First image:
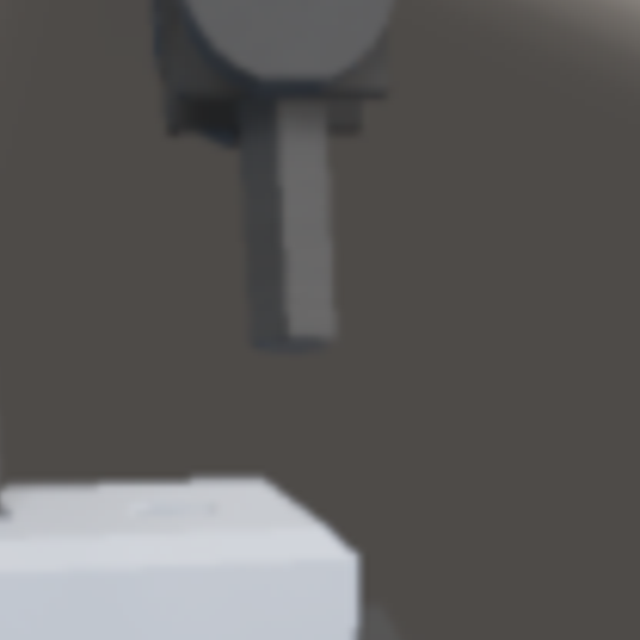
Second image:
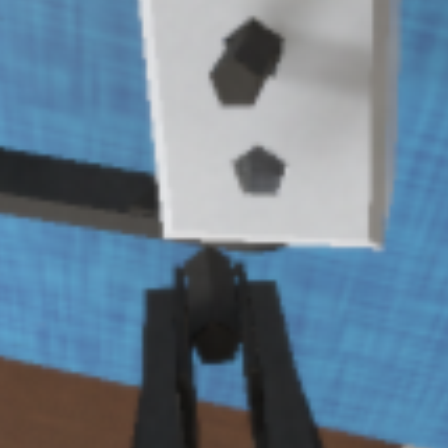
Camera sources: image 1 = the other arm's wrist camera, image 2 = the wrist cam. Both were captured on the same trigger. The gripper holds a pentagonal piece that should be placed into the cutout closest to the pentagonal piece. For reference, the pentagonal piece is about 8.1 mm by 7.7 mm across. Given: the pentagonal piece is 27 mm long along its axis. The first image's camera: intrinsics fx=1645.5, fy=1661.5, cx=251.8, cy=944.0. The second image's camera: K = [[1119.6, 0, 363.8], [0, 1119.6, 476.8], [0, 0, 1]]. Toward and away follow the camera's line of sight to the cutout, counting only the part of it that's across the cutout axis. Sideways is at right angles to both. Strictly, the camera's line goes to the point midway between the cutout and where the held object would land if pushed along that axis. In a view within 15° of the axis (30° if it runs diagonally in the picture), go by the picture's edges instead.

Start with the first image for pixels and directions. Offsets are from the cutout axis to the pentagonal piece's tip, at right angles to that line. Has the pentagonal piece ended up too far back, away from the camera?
No
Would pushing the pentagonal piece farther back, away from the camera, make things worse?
No
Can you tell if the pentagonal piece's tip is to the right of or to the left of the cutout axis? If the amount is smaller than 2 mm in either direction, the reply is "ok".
Right
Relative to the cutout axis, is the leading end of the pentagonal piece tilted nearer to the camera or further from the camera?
Nearer
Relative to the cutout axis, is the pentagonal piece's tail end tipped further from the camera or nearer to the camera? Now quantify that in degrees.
13.5 degrees further
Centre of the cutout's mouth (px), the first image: [174, 507]
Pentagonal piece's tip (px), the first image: [294, 347]
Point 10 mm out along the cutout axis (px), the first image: [171, 403]
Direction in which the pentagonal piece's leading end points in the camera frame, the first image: [0.05, 0.99, 0.16]
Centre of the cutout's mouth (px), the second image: [260, 172]
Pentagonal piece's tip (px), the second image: [209, 266]
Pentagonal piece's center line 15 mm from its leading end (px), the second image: [213, 307]
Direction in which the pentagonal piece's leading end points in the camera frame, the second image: [-0.15, -0.59, 0.79]
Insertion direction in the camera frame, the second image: [0.09, -0.60, 0.80]
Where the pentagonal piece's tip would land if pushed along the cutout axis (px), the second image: [225, 229]
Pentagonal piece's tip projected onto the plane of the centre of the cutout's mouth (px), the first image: [294, 513]
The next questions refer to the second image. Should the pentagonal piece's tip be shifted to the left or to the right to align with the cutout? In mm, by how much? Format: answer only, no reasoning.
2 mm right
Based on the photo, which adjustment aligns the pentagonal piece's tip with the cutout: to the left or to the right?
Right
